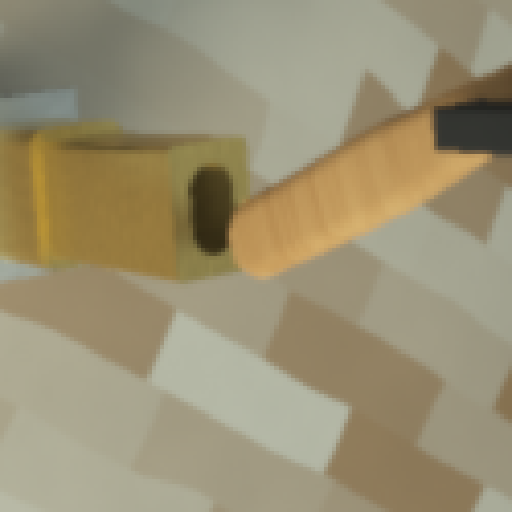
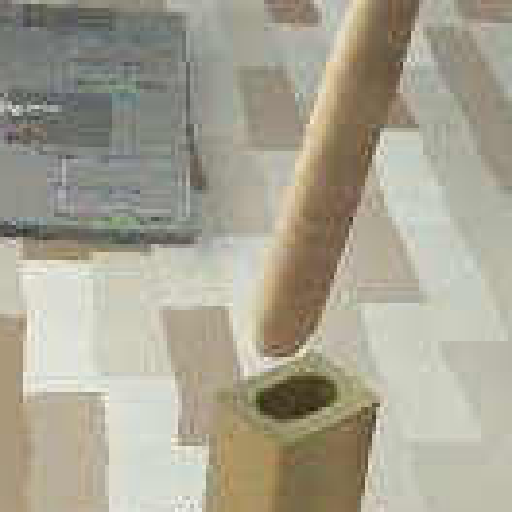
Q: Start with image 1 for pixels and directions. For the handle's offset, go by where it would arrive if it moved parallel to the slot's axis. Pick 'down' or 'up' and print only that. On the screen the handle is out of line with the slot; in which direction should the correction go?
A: up

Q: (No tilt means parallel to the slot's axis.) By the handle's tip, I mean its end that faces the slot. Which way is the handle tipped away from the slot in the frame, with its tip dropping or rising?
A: dropping

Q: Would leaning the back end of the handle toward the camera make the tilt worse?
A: Yes

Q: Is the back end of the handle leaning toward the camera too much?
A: Yes

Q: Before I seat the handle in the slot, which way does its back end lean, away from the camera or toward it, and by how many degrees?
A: Toward the camera, by 9 degrees.
